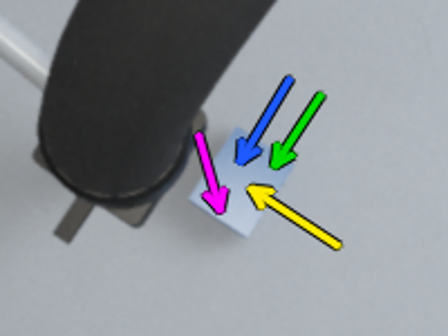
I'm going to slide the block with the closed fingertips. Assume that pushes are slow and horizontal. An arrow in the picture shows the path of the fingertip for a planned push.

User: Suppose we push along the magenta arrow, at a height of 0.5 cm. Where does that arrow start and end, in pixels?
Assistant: From [198, 135] to [220, 209]

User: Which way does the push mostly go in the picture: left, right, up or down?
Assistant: down

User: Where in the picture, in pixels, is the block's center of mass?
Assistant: [241, 182]

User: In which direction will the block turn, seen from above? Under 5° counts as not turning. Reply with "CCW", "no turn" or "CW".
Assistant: CCW
